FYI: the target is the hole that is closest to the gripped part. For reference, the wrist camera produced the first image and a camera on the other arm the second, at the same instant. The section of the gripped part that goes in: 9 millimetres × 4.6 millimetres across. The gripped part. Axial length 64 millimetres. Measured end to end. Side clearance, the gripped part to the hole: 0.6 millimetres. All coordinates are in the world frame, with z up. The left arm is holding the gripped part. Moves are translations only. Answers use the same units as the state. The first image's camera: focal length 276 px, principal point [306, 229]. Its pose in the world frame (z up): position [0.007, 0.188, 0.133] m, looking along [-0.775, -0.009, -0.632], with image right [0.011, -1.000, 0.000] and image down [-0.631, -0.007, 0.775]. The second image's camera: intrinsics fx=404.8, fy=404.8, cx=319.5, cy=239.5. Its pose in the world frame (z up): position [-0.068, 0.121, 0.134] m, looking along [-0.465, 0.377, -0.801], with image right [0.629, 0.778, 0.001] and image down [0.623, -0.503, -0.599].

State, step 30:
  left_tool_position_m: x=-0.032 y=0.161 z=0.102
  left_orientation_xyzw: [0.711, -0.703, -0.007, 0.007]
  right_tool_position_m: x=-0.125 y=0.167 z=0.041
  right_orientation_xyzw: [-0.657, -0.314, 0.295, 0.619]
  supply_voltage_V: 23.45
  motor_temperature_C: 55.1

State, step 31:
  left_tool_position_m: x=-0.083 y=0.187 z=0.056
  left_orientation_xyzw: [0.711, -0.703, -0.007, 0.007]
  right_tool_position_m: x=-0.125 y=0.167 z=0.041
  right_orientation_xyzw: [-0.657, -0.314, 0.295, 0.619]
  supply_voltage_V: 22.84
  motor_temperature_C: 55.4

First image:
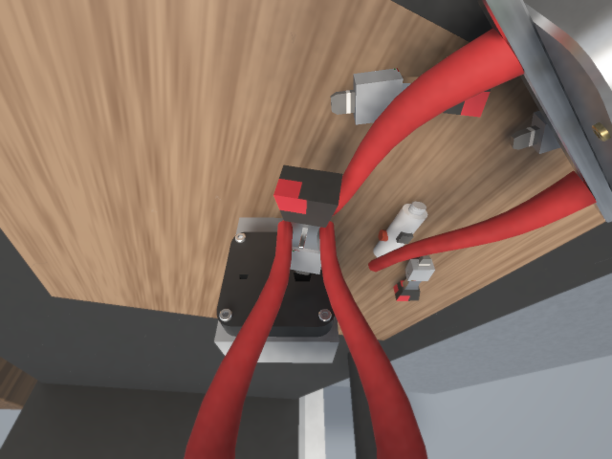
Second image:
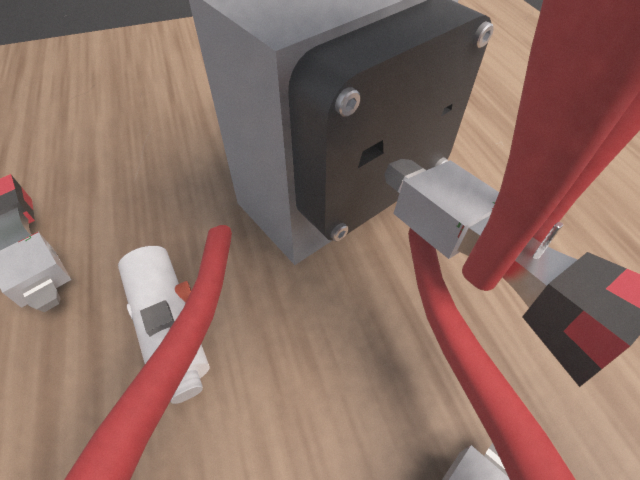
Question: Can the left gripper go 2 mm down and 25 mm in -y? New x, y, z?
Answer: x=-0.083 y=0.162 z=0.054
